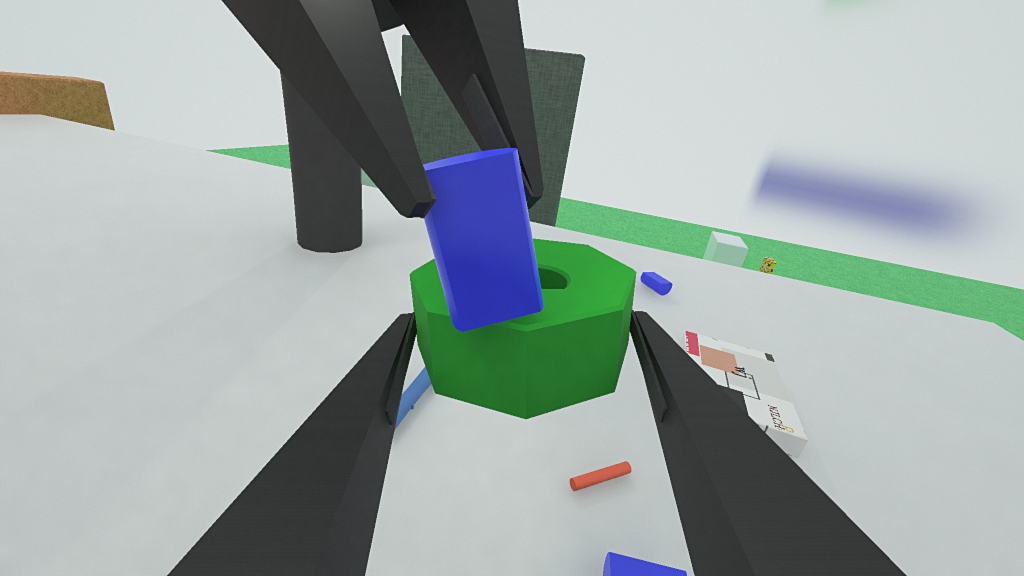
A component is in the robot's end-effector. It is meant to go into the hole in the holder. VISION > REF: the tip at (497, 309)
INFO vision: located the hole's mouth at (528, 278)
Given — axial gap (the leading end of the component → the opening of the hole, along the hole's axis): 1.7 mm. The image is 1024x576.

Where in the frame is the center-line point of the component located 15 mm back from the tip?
(481, 237)

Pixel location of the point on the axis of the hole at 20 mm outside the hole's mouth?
(529, 196)

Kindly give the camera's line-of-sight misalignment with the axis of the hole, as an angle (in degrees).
67

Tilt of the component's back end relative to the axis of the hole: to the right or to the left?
left

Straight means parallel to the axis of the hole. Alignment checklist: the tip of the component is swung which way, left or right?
right

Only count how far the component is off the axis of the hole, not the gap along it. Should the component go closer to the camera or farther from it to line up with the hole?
Farther

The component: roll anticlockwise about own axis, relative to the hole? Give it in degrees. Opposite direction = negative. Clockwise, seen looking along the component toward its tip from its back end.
+12
